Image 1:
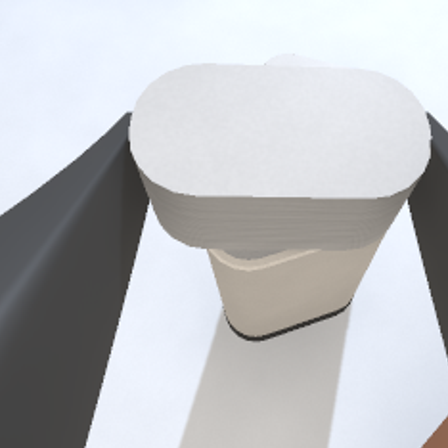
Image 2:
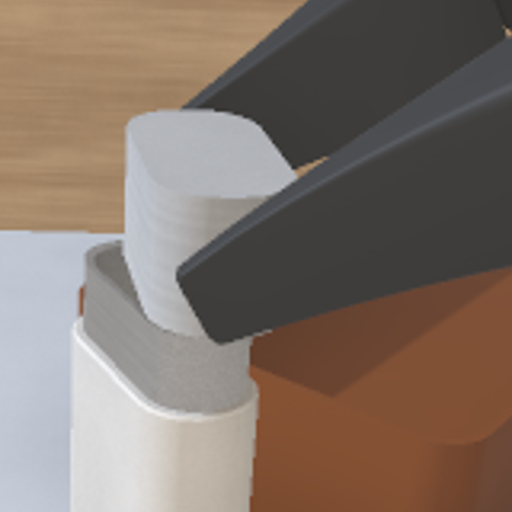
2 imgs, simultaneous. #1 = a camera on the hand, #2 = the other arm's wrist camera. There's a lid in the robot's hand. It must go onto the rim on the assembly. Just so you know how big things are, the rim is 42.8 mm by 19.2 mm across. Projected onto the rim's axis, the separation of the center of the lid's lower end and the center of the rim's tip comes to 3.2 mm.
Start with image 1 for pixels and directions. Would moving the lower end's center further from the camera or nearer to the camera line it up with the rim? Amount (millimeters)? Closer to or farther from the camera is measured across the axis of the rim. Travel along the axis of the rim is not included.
Further, 5.8 mm
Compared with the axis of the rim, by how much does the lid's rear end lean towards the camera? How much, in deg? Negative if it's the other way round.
0
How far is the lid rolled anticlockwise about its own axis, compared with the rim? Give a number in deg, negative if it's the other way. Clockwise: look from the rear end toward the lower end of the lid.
-18
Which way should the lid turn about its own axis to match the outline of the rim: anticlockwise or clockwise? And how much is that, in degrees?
Anticlockwise, 18°
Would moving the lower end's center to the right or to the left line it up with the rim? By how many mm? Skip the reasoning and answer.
Right, 5.6 mm
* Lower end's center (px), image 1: (276, 191)
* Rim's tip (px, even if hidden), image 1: (305, 174)
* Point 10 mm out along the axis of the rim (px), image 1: (308, 151)
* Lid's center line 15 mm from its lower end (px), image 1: (280, 155)
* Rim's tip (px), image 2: (165, 284)
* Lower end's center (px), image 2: (200, 281)
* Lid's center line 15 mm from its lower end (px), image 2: (205, 202)
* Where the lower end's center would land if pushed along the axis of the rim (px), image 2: (199, 297)
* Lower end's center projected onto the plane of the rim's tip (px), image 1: (276, 197)
